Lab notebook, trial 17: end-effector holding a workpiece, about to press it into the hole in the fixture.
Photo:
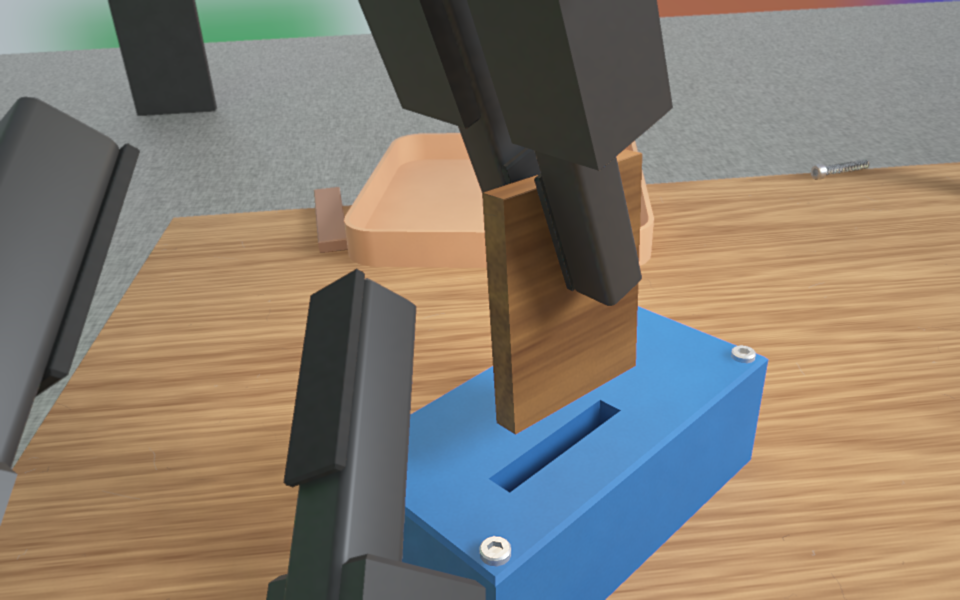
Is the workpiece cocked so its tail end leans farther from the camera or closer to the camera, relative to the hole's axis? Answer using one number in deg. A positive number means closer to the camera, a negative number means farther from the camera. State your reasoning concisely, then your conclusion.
If it were straight, the workpiece would be seen about 54° from end-on
It's seen about 57° from end-on
Its tail end leans 57 - 54 = 3° farther from the camera, so its leading end points closer to the camera
So: -3
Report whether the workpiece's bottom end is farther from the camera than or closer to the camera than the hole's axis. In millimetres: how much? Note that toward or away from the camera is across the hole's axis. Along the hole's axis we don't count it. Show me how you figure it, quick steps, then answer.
Leading end at [569, 393], hole at [558, 442]
Gap along the axis ≈ 13.7 mm
Pushed straight in, it lands at [568, 436]
Its miss has a component of 7.0 px farther from the camera
Scale that way ≈ 2.47 px/mm
Offset = 7.0 / 2.47 = 2.8 mm
So: Farther, 2.8 mm
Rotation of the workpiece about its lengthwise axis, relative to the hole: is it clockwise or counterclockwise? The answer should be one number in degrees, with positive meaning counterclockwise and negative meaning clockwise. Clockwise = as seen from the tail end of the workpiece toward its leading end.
-4
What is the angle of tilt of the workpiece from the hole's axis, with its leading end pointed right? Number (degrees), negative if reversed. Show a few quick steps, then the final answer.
Leading end at [569, 393]
20 mm back along its center line: [568, 324]
If it were straight, that would be at [571, 326]
The difference has a component of 2.6 px left
At about 4.16 px/mm, that's 2.6 / 4.16 = 0.6 mm
Its tail end leans asin(0.6 / 20) = 2° that way, so its leading end points right
So: 2
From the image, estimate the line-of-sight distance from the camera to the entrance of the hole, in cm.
20.5 cm
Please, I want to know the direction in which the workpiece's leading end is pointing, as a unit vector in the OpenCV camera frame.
[0.06, 0.90, 0.43]
